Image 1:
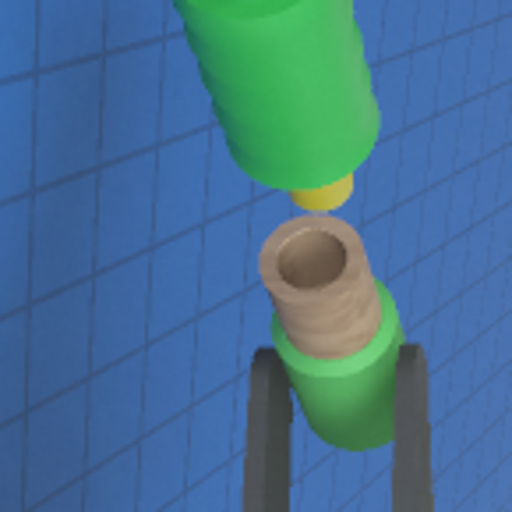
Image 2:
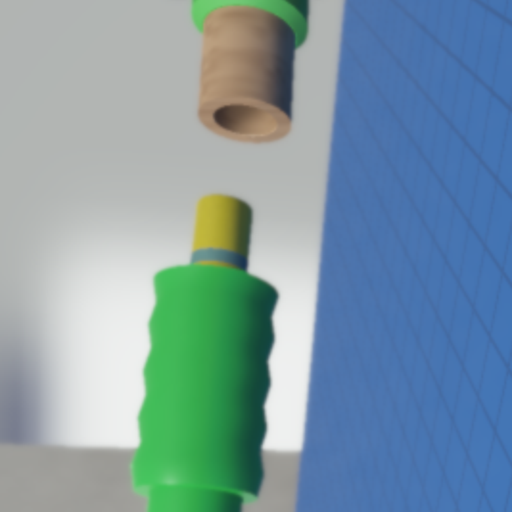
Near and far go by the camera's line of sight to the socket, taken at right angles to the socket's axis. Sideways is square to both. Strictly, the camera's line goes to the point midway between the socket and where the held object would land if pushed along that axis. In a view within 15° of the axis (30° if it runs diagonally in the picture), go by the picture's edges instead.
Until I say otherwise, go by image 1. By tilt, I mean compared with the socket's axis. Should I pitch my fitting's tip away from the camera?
No.
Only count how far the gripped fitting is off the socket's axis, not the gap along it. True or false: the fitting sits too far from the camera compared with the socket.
True
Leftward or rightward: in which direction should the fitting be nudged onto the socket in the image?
Leftward
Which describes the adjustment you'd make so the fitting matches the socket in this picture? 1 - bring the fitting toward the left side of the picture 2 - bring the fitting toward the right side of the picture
1
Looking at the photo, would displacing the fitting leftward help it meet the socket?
Yes
